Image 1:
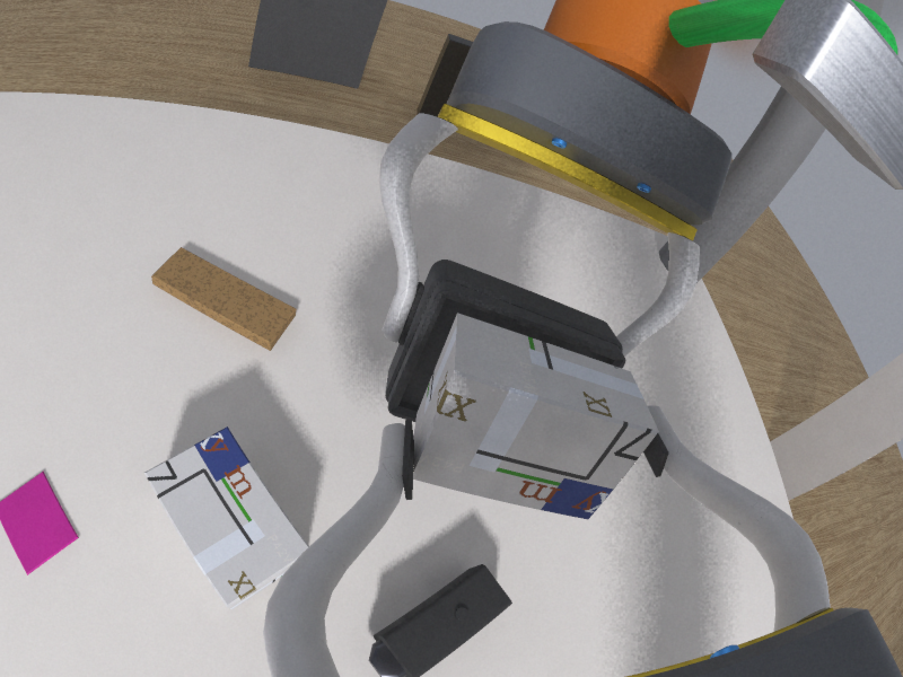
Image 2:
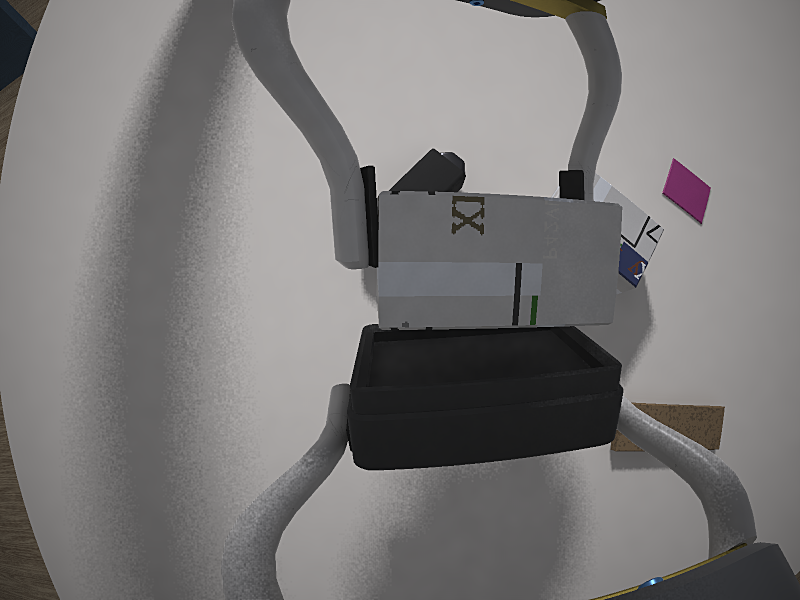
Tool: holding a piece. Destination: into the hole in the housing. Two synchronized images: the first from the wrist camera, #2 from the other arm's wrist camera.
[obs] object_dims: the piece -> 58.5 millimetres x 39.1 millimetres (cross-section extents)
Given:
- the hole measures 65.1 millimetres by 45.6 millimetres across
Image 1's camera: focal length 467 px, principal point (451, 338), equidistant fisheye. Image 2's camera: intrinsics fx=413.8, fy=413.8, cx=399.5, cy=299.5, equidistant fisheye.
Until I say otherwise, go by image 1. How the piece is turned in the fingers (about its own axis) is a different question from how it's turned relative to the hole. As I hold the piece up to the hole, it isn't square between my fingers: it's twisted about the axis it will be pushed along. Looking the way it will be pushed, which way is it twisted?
Clockwise

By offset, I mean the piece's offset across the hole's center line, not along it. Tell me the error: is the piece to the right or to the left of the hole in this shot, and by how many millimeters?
To the right, 4.5 millimeters

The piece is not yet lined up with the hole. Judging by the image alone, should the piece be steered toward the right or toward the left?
Toward the left

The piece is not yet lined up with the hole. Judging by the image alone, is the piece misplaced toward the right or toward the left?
Toward the right

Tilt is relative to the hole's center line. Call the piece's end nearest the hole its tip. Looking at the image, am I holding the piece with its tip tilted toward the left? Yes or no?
No

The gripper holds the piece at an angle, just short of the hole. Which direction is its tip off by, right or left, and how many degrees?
Right, 4 degrees

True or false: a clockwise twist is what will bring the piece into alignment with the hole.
True

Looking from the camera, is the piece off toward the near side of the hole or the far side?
Near side

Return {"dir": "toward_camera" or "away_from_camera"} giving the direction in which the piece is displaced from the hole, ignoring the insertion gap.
{"dir": "toward_camera"}

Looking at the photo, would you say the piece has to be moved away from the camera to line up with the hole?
Yes
